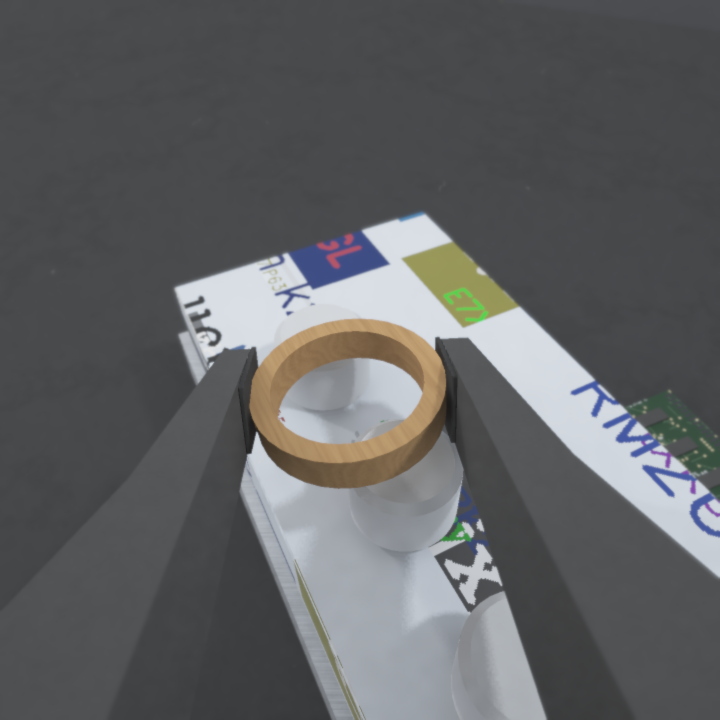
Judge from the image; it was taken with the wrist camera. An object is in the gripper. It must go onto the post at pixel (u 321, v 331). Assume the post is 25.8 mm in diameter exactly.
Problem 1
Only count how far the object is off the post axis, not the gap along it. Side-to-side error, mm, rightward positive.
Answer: 5.6 mm
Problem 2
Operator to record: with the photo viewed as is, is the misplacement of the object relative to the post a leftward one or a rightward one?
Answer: Rightward
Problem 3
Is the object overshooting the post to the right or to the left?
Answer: right
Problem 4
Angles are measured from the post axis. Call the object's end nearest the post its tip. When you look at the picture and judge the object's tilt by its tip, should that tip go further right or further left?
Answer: The tip should go further left.
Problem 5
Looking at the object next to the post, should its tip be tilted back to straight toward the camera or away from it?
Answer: Its tip should be tilted back away from the camera.
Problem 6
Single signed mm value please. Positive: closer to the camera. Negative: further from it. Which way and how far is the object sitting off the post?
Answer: 32.0
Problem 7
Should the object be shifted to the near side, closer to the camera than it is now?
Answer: No
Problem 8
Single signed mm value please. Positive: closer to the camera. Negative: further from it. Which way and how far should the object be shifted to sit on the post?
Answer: -32.0
